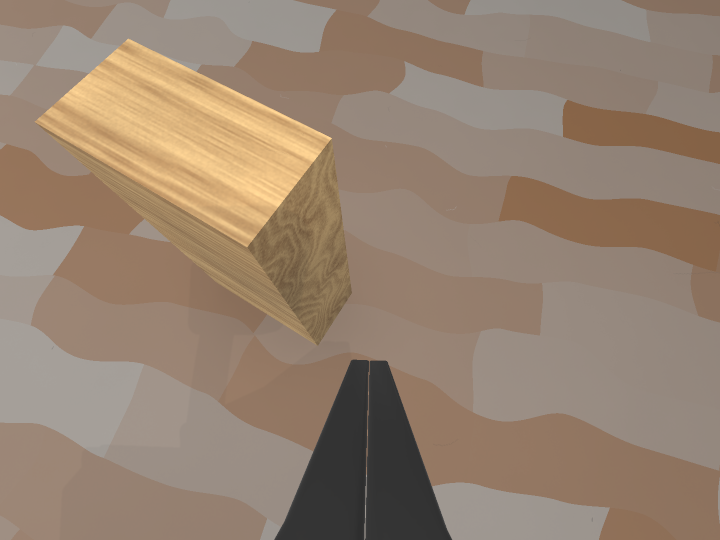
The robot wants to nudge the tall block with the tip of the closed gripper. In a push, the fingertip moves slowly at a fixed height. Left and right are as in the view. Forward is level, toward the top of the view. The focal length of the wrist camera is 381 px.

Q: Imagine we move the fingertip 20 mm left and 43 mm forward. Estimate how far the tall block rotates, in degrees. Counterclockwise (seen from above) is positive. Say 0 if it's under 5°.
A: 16

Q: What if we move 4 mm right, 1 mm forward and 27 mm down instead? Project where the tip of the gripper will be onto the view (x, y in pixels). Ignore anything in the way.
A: (378, 377)

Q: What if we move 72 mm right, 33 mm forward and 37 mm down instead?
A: (522, 307)

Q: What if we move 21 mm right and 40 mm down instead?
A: (416, 381)

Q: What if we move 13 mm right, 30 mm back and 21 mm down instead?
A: (404, 460)

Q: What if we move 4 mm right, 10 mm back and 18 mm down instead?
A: (379, 403)

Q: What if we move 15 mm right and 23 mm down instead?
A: (406, 378)
